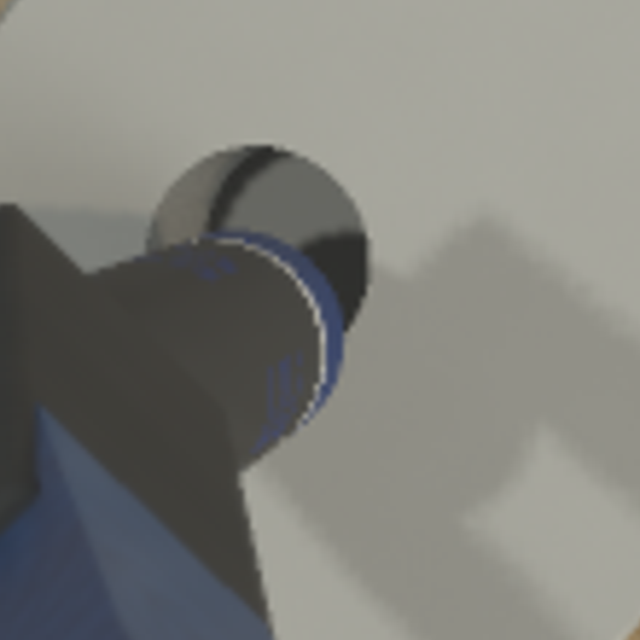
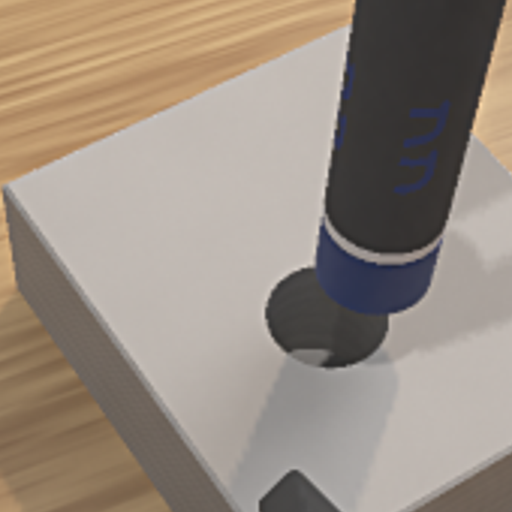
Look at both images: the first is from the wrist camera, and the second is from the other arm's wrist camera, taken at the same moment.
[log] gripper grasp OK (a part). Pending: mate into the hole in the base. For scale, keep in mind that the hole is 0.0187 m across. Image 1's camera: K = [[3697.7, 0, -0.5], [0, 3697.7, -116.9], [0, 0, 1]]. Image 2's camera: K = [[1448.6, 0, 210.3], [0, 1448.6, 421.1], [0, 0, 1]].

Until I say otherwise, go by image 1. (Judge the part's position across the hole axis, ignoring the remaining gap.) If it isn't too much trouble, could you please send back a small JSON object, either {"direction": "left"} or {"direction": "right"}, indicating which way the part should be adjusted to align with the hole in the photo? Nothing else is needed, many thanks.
{"direction": "left"}
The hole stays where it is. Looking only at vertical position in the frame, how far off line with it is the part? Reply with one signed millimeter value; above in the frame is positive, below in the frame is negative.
-5.2 mm
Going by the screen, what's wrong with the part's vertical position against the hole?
It's low
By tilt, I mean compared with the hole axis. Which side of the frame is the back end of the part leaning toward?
Right
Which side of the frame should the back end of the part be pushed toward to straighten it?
Left
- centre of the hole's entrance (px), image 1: (256, 260)
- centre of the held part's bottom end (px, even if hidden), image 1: (238, 337)
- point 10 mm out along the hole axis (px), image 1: (231, 268)
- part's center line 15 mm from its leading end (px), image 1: (208, 353)
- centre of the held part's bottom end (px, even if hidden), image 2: (372, 272)
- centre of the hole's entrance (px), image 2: (327, 315)
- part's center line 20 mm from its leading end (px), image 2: (392, 177)
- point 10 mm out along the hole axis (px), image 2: (334, 277)
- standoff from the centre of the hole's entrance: 12.3 mm
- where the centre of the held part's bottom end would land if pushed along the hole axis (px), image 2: (362, 320)
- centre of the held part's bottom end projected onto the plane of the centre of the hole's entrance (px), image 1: (269, 324)
